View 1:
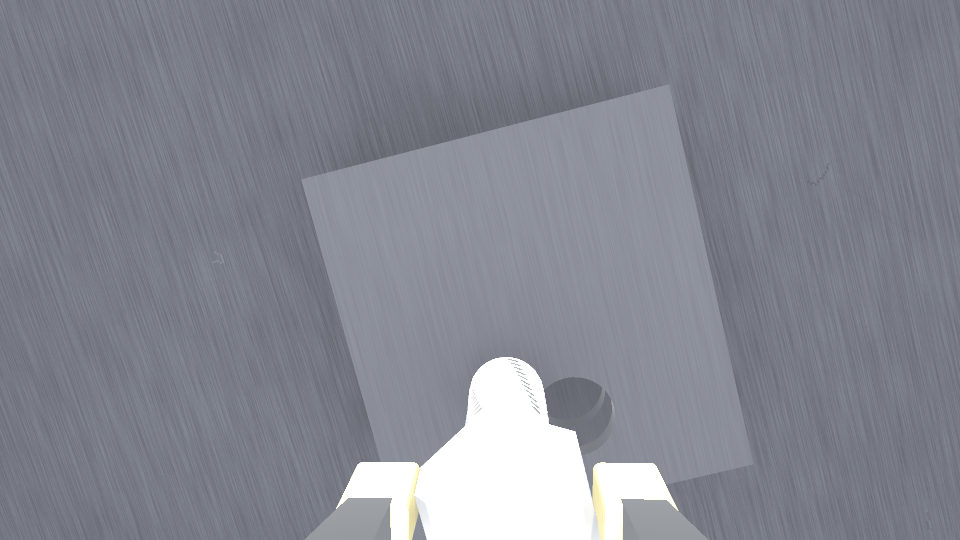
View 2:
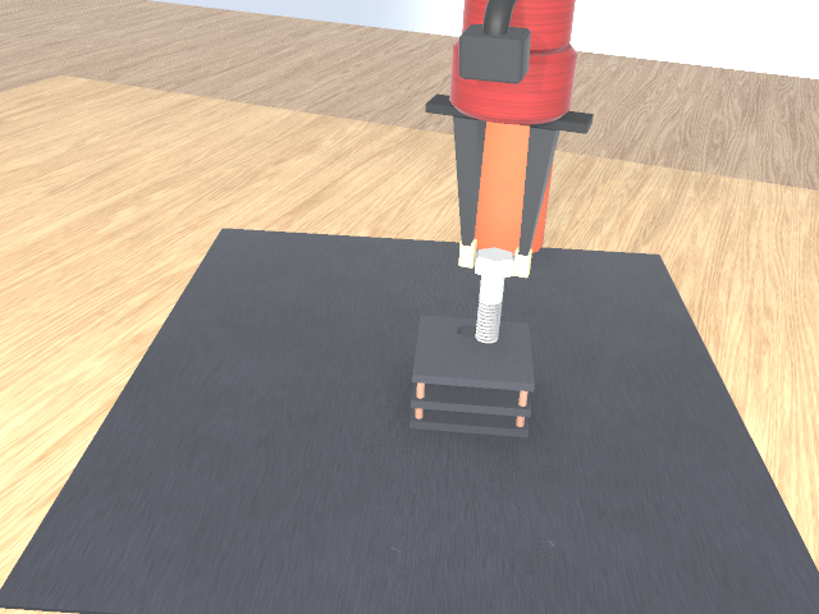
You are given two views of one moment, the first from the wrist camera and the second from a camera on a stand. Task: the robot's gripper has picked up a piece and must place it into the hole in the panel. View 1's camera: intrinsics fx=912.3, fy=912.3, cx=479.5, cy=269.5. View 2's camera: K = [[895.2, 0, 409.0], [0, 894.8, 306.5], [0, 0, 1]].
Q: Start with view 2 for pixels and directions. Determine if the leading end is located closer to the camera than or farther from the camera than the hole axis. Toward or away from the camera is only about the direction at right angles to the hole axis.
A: Closer
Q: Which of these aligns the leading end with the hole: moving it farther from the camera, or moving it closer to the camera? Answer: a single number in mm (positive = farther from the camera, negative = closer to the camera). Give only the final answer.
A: 8
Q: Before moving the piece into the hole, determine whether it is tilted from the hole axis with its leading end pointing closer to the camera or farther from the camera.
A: Closer
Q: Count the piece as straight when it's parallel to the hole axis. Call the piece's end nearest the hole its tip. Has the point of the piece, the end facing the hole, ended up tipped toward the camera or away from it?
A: Toward the camera
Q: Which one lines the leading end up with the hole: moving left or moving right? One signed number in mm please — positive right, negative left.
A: -13
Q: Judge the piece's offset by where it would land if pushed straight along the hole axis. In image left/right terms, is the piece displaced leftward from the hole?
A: No
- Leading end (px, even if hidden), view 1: (506, 391)
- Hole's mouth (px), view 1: (574, 416)
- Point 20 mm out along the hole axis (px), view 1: (582, 448)
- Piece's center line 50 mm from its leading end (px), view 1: (508, 491)
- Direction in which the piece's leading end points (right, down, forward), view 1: [0.02, -0.18, 0.98]
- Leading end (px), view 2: (486, 338)
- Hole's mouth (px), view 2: (468, 331)
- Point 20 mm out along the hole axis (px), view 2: (470, 305)
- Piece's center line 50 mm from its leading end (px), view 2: (493, 271)
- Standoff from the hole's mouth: 0 mm
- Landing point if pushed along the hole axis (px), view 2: (486, 339)
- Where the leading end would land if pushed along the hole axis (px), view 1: (506, 391)
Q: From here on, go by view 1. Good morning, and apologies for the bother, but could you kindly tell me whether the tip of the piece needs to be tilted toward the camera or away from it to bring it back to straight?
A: Away
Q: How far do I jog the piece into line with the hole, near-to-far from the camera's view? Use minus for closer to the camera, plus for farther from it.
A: +8 mm
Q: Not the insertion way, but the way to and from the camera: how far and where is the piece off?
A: 8 mm too close to the camera
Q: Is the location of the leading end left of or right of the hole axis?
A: Left
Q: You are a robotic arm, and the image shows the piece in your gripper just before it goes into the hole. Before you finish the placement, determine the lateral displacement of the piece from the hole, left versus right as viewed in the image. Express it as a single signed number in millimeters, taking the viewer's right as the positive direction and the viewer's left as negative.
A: -14 mm
